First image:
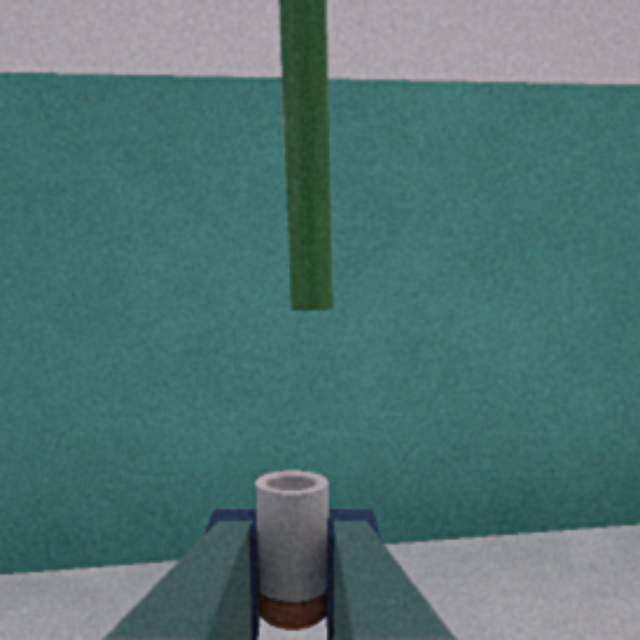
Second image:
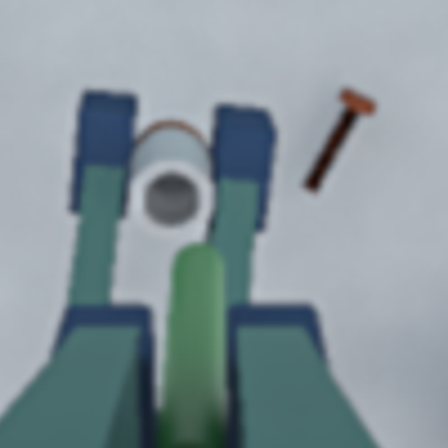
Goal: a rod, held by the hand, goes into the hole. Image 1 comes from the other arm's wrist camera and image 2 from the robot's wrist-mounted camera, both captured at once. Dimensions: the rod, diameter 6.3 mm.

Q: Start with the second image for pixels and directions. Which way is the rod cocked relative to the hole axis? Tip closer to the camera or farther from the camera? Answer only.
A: farther

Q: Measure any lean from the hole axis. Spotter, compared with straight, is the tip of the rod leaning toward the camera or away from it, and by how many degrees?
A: Away from the camera, 3°

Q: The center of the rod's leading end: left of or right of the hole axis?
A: right

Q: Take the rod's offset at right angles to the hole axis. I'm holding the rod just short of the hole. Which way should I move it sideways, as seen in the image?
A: Left.

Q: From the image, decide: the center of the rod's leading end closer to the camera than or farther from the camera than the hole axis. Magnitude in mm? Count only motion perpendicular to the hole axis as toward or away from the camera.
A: 1 mm farther

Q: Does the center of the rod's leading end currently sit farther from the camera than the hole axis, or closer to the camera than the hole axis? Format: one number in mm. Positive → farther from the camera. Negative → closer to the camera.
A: 1
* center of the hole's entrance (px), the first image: (292, 481)
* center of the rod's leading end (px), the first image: (312, 309)
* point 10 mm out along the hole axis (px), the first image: (291, 419)
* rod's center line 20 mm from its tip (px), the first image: (307, 157)
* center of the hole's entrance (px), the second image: (171, 200)
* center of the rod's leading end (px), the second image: (197, 267)
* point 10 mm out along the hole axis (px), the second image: (171, 222)
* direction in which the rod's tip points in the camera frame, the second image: [0.02, -0.32, 0.95]
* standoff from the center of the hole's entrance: 26 mm
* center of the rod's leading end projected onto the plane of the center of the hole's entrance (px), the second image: (193, 205)
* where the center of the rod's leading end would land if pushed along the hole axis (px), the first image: (311, 482)
